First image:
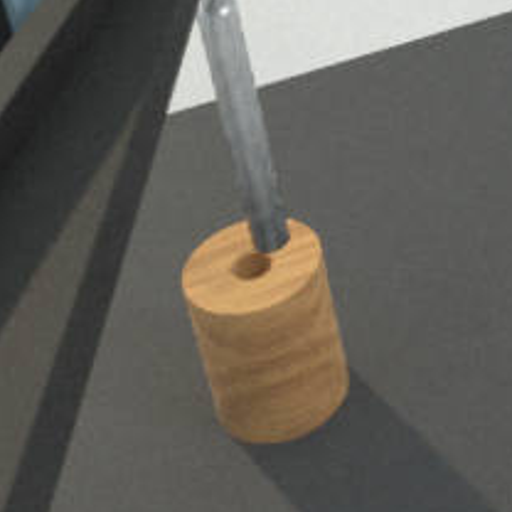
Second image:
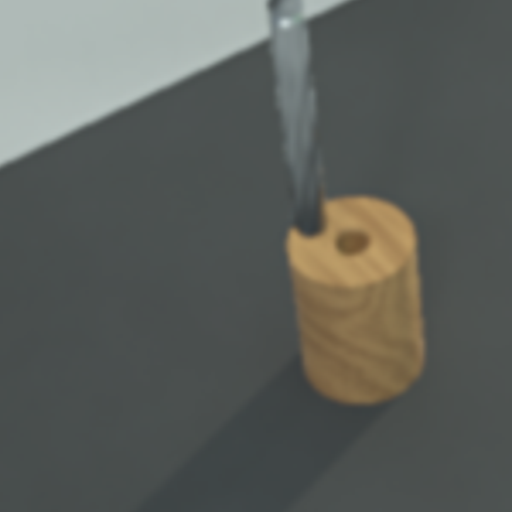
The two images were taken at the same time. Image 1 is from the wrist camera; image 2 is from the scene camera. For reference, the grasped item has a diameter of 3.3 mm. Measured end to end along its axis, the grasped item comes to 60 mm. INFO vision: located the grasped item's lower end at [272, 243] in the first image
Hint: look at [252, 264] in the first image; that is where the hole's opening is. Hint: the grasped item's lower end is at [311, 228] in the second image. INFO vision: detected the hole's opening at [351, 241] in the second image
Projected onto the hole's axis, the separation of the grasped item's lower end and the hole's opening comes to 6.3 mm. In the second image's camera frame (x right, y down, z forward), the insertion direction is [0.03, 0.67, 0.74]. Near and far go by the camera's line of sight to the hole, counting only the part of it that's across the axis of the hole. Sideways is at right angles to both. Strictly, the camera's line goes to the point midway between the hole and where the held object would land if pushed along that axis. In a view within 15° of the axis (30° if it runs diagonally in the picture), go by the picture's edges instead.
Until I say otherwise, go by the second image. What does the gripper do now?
Shift the grasped item 3.8 mm right and 4.2 mm farther from the camera. Then slide it straight in.
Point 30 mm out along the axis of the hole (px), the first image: [188, 9]
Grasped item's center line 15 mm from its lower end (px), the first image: [241, 114]
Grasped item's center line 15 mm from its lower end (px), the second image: [297, 112]
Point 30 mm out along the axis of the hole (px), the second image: [325, 6]
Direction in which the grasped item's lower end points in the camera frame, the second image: [0.02, 0.67, 0.74]
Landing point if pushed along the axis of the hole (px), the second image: [317, 274]
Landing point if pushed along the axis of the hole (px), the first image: [284, 293]
